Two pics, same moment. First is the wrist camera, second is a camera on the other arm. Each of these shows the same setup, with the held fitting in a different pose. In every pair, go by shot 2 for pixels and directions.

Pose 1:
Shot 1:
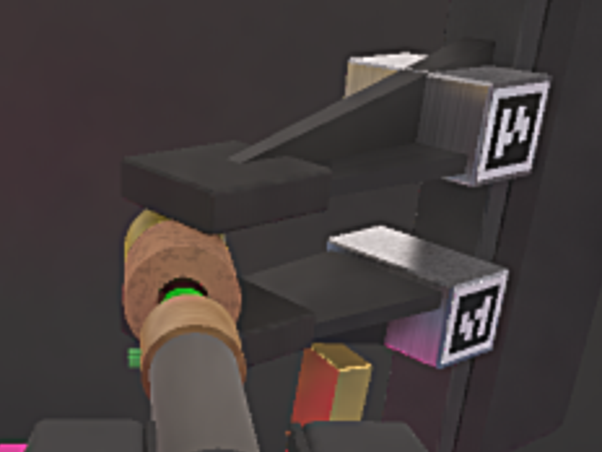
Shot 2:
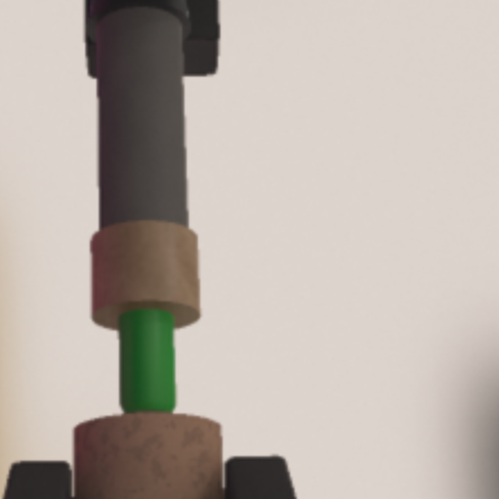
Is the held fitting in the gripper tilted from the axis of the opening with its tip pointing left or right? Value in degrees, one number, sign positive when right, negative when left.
0
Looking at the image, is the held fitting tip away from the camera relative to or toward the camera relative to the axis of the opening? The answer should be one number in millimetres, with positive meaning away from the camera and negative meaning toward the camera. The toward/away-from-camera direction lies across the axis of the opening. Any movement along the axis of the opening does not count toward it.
0.0
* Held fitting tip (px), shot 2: [148, 414]
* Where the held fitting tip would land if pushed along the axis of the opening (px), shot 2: [148, 429]
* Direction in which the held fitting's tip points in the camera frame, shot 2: [0.02, 0.95, -0.32]
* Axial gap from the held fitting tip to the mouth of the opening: 1.8 mm

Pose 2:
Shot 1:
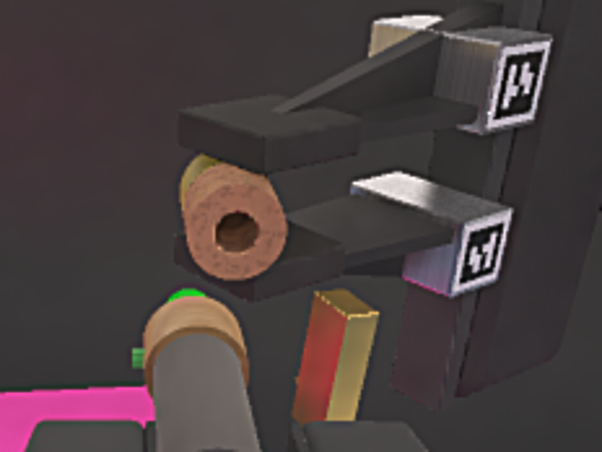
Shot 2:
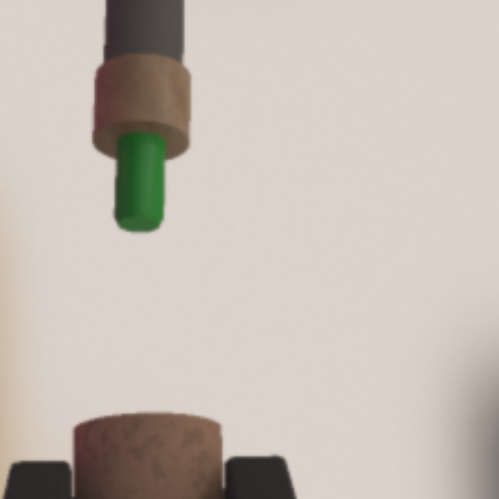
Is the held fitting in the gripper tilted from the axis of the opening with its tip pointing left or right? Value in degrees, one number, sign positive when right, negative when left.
-3
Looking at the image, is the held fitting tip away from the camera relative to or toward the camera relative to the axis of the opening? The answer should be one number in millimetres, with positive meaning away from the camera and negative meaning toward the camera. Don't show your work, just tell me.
10.3
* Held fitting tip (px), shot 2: [138, 225]
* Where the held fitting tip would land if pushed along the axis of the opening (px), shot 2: [144, 448]
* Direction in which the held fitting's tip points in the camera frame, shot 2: [-0.03, 0.94, -0.34]
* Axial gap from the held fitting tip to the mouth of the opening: 29.5 mm

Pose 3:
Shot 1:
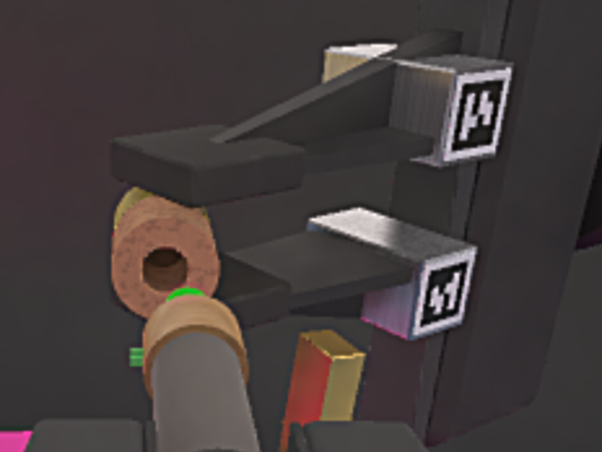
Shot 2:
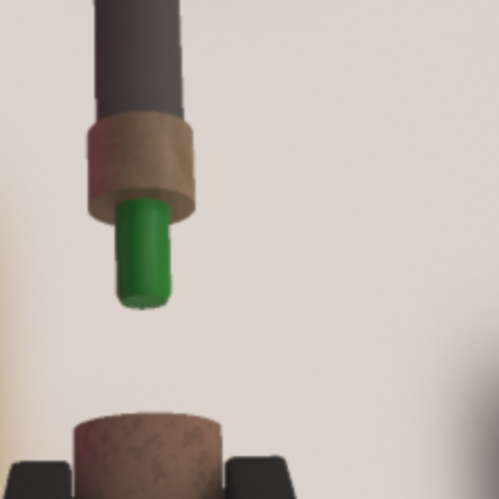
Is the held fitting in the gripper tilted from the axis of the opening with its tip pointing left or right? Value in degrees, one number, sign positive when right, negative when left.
0
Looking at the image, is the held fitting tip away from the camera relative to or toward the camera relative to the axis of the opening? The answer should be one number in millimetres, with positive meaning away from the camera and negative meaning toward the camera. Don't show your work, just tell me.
-2.6
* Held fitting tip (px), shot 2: [144, 302]
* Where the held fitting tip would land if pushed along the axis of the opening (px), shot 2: [147, 424]
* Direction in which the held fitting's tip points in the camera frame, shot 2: [0.02, 0.95, -0.33]
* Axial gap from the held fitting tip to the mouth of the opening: 14.6 mm

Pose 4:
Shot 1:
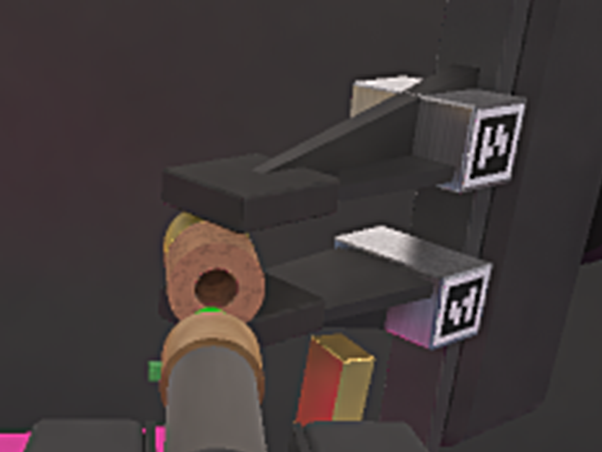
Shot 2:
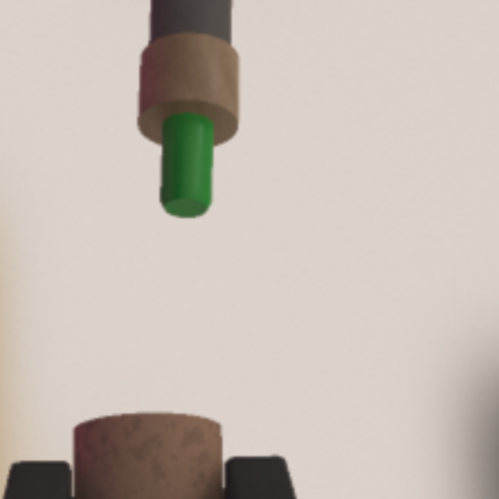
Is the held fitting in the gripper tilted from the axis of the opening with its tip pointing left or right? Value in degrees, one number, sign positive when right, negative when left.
-3
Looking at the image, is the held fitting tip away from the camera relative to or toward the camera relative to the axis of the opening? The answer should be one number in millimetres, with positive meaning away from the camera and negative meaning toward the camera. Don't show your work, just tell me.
3.7
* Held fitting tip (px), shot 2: [185, 208]
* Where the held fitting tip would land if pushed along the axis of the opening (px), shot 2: [193, 435]
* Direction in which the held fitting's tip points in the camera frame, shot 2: [-0.04, 0.92, -0.38]
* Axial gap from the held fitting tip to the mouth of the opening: 28.9 mm

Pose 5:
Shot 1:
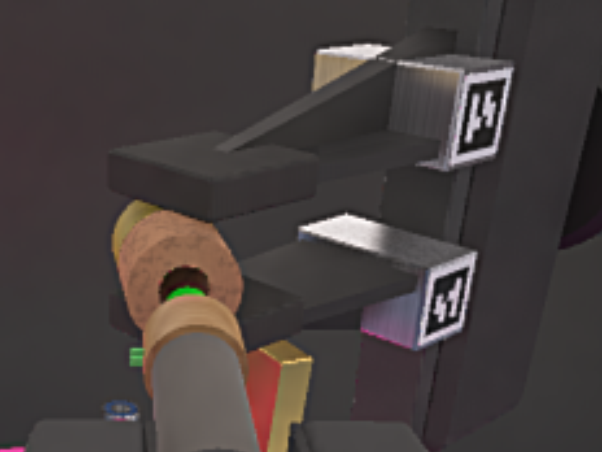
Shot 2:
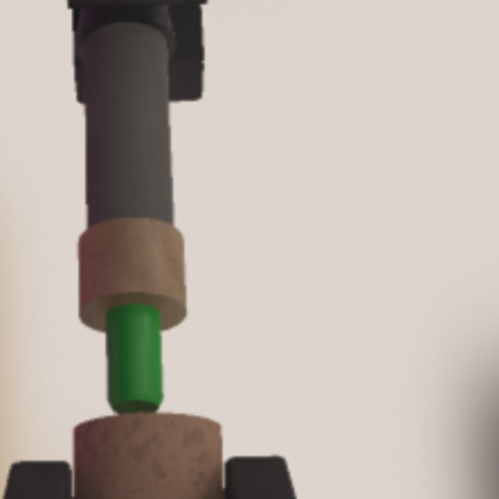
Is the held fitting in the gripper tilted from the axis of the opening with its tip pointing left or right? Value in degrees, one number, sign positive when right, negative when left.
0
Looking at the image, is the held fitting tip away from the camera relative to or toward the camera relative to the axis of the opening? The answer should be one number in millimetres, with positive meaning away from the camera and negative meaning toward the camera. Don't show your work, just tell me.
0.0
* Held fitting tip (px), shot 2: [135, 408]
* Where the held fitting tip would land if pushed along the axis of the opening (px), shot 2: [136, 430]
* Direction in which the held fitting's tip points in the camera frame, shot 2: [0.02, 0.91, -0.42]
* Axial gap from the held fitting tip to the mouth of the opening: 2.6 mm

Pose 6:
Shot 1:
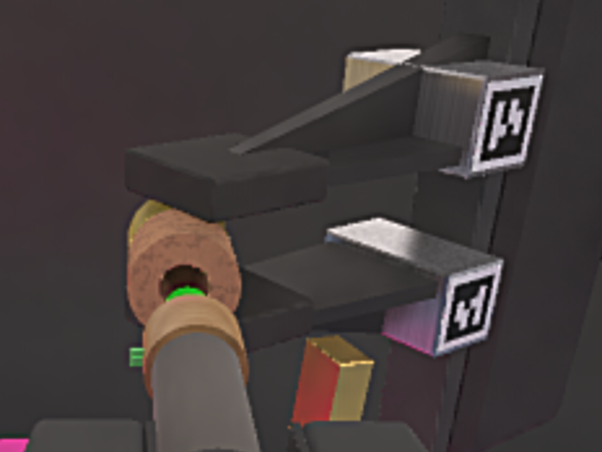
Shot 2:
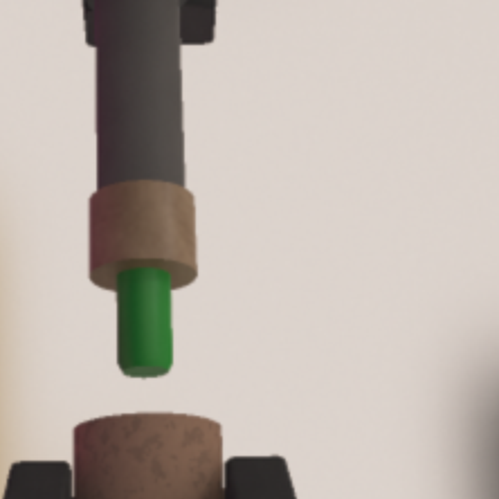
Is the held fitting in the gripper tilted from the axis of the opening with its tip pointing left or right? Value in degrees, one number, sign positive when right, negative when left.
0
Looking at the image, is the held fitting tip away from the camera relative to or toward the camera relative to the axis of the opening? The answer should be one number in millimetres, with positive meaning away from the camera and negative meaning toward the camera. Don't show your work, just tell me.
0.0
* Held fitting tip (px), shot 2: [145, 372]
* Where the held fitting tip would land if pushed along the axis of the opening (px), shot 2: [147, 429]
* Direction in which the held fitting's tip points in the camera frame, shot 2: [0.02, 0.95, -0.33]
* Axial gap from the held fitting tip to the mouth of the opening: 6.9 mm
